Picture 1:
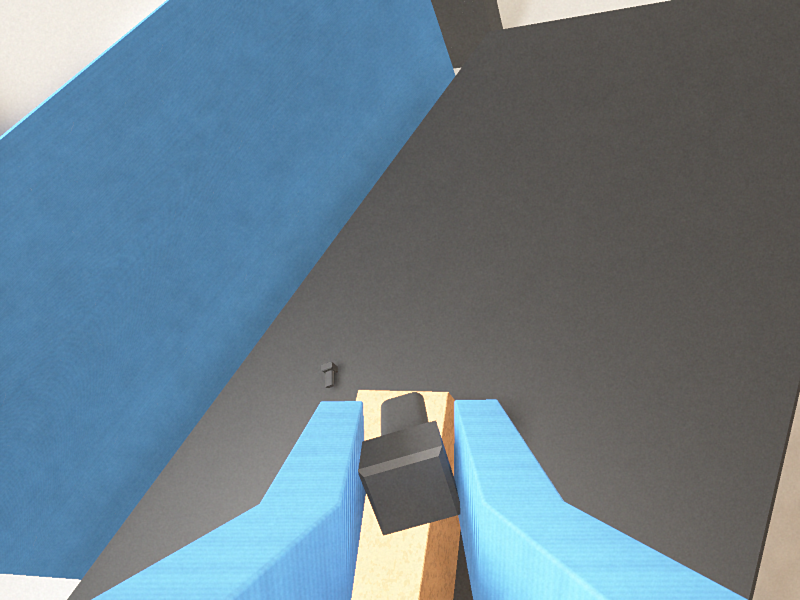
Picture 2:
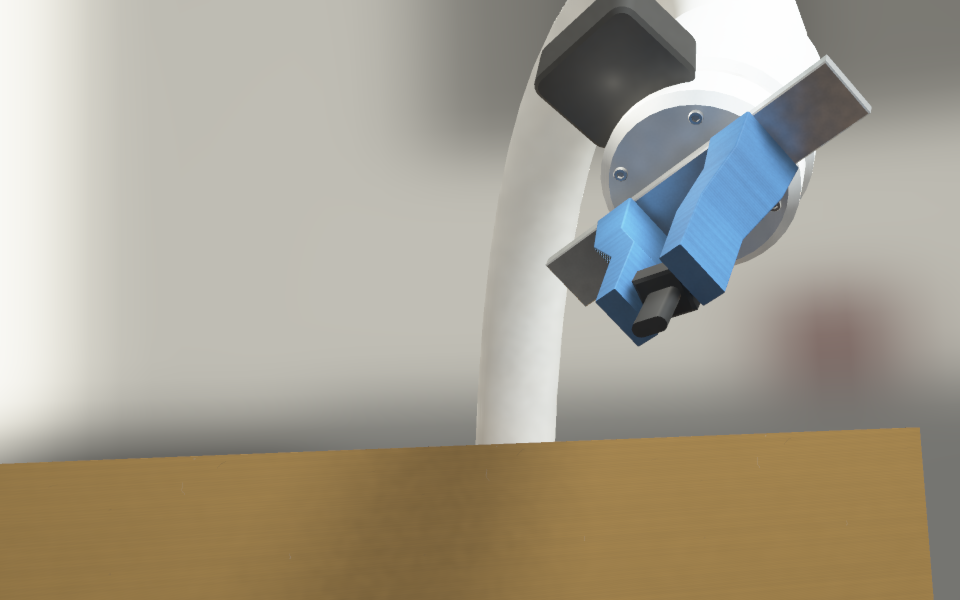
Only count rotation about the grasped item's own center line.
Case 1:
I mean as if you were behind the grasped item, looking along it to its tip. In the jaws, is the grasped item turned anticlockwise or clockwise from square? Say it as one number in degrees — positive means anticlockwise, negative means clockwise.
+16
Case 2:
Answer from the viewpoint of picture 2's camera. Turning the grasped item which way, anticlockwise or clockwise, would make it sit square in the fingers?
Anticlockwise
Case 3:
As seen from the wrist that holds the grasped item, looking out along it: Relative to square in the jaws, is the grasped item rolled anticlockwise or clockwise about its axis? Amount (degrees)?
Anticlockwise, 16 deg
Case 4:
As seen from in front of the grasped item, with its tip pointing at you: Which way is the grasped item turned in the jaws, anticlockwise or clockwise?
Clockwise
